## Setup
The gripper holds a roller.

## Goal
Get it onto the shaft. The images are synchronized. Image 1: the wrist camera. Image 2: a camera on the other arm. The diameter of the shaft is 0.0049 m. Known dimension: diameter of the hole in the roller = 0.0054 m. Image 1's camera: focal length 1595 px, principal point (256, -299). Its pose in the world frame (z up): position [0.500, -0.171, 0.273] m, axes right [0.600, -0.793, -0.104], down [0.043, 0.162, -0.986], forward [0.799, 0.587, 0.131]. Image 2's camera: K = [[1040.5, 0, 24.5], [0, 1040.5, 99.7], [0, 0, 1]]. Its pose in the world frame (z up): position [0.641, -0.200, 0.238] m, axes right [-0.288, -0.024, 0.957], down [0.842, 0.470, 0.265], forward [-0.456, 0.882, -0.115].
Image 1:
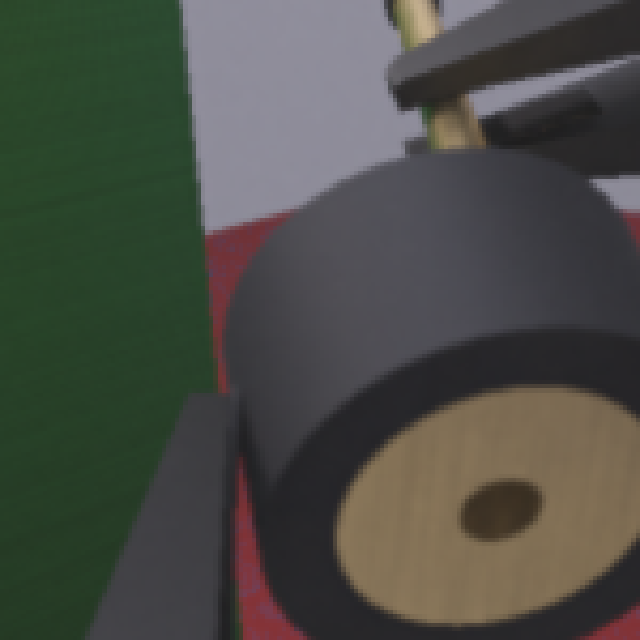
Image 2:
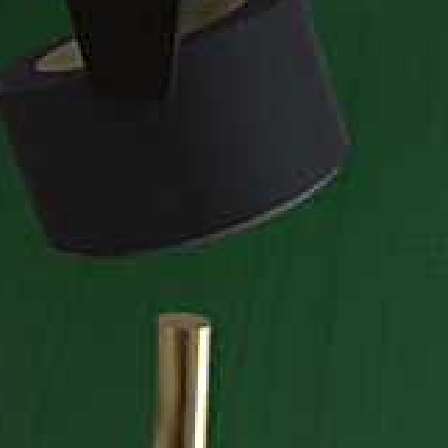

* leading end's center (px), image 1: (430, 309)
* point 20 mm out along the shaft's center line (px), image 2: (193, 102)
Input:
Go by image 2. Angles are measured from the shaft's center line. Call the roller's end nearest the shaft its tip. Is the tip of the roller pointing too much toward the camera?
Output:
No
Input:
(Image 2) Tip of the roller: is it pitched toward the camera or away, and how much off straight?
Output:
Away, 9°
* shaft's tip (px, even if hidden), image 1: (487, 237)
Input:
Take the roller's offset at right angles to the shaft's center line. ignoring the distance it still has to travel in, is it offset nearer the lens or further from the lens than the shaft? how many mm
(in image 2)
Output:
further from the lens, 5.4 mm
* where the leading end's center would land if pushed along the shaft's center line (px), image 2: (187, 304)
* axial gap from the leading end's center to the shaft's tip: 11.1 mm
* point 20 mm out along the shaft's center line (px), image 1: (530, 372)
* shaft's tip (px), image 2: (183, 321)
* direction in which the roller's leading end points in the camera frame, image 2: [0.34, 0.92, 0.18]
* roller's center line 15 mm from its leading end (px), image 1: (495, 494)
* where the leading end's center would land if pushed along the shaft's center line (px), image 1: (416, 239)
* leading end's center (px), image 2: (192, 189)
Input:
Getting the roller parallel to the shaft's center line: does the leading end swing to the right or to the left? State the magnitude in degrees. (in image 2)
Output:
left, 20°
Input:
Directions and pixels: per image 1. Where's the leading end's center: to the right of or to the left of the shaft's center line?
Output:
left
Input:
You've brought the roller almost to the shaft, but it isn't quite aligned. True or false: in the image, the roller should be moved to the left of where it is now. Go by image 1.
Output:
False
